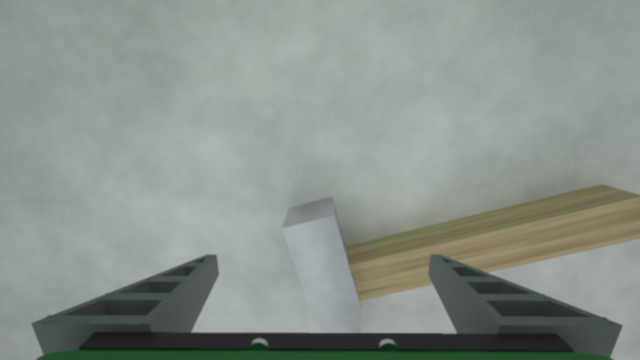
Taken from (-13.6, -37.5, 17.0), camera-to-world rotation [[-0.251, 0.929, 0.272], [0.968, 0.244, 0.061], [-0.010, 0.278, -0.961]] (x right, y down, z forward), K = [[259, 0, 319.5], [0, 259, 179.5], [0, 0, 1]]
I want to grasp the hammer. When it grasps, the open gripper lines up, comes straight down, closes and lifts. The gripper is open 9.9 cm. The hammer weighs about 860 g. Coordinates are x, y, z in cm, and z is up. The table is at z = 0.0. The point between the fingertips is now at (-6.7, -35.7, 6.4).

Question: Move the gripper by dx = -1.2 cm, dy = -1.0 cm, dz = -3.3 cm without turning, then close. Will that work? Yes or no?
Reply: No

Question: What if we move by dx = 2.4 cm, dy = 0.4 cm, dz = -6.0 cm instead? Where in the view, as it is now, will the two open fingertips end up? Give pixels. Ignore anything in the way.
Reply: (251, 244) and (388, 244)

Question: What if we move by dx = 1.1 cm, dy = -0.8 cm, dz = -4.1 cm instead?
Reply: (227, 237) and (384, 237)
